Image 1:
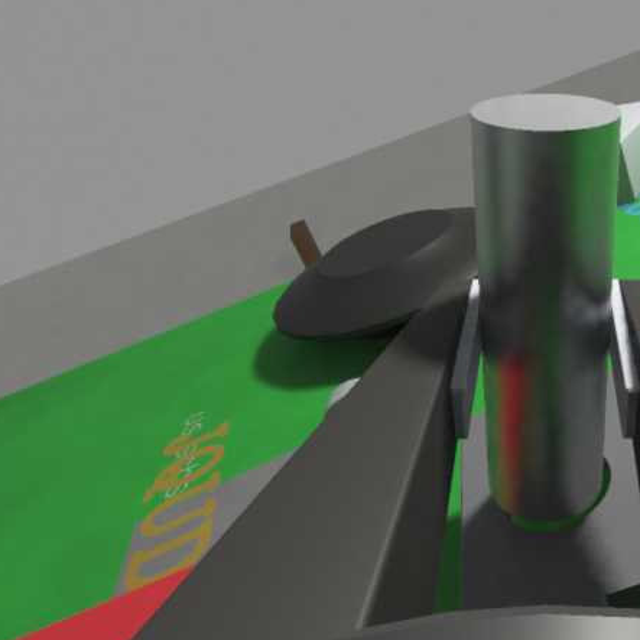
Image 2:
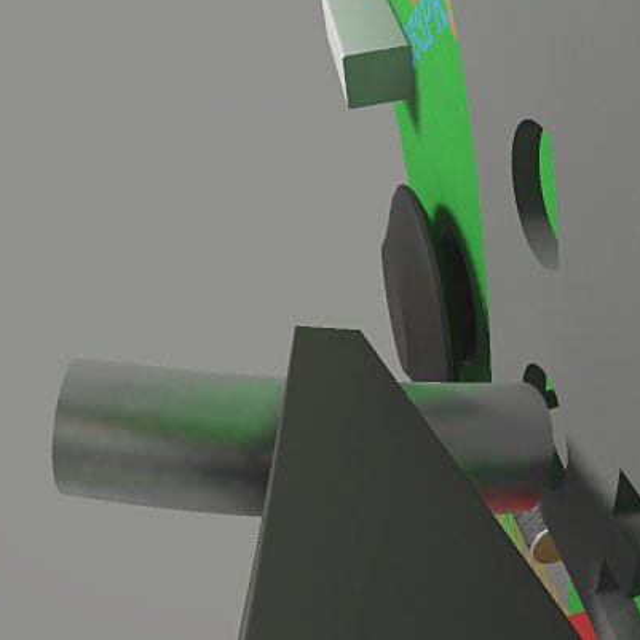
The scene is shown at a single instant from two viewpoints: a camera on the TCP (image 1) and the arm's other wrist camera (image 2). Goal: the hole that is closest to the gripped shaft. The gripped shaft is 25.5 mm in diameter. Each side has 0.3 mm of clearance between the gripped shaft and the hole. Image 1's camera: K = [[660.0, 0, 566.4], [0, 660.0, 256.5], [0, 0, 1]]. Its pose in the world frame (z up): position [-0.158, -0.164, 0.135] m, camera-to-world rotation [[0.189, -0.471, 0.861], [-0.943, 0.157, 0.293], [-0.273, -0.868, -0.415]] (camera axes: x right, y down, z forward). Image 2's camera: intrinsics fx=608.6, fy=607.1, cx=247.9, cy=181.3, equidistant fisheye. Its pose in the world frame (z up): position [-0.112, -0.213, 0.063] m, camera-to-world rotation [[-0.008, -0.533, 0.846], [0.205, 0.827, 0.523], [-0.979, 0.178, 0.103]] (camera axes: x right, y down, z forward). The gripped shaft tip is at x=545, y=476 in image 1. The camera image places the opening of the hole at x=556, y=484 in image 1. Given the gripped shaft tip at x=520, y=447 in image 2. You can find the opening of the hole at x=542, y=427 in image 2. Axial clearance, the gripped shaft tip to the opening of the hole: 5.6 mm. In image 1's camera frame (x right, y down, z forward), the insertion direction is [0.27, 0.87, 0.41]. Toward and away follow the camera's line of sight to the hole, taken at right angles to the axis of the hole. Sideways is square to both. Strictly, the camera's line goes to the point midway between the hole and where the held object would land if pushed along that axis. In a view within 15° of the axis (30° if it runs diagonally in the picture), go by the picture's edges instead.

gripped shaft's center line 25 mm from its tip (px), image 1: x=545, y=386
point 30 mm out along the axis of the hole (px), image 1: x=517, y=382
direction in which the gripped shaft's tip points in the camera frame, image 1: [-0.02, 0.90, 0.44]
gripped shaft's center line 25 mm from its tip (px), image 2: x=396, y=450
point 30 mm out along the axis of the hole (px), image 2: x=393, y=460
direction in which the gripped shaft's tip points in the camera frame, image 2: [1.00, 0.09, 0.01]
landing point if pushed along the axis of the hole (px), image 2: x=547, y=440
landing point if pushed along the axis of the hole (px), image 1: x=552, y=494

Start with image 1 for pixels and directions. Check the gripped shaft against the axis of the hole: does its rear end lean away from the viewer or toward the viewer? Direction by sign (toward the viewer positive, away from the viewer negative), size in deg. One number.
6

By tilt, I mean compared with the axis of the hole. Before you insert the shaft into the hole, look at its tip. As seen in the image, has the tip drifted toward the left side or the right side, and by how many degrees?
The left side, 16 degrees

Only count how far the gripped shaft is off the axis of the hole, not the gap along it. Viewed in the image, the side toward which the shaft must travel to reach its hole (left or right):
Right

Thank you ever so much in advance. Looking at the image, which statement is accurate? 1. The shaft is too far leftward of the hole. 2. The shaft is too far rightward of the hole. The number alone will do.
1

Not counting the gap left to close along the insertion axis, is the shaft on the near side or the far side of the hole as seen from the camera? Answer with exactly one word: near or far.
near

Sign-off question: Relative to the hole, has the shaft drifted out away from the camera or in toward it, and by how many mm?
In toward the camera, 2.6 mm

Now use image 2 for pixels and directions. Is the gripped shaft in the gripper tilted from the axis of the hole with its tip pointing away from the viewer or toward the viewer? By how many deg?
away, 13°
